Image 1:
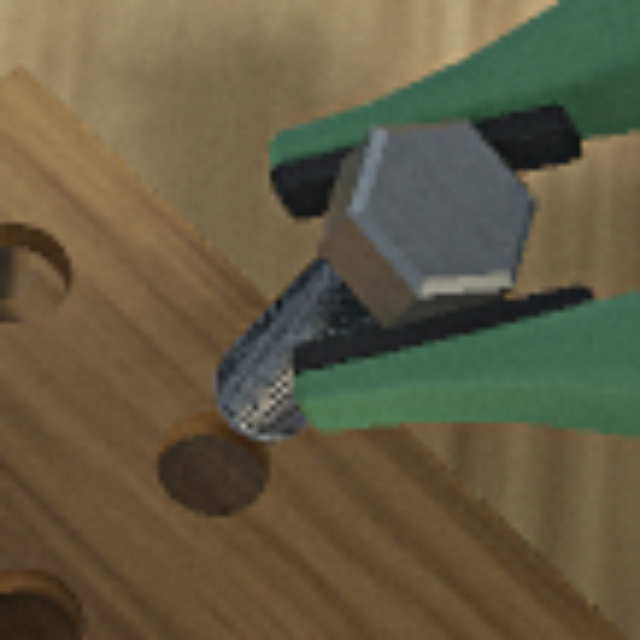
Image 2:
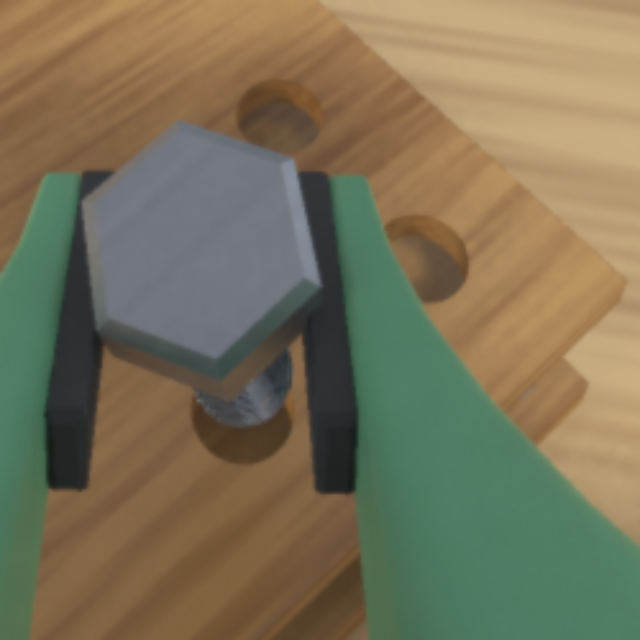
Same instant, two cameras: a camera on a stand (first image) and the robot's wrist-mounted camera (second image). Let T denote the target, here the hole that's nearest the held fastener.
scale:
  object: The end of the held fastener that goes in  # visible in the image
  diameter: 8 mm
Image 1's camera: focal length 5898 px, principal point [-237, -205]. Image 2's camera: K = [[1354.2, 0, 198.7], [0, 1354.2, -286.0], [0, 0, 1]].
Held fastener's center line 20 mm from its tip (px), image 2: [220, 307]
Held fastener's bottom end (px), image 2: [242, 371]
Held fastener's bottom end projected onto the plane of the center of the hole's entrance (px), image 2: [240, 438]
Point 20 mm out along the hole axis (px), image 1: [241, 340]
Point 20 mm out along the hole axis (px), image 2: [246, 288]
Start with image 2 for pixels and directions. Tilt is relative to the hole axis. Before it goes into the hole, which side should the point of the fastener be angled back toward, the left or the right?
It should be angled back toward the left.
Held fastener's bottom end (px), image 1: [261, 393]
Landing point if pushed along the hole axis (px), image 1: [244, 465]
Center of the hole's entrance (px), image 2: [242, 409]
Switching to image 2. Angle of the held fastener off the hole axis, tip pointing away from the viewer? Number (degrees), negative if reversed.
14
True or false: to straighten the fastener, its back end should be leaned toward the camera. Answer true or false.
false
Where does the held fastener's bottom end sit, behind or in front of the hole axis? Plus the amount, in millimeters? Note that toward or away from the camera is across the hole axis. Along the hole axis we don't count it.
2.3 mm in front
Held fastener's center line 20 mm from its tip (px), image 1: [362, 290]
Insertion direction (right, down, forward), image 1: [-0.04, 0.54, 0.84]
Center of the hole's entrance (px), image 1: [213, 463]
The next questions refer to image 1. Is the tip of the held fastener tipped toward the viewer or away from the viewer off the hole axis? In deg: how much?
1° away
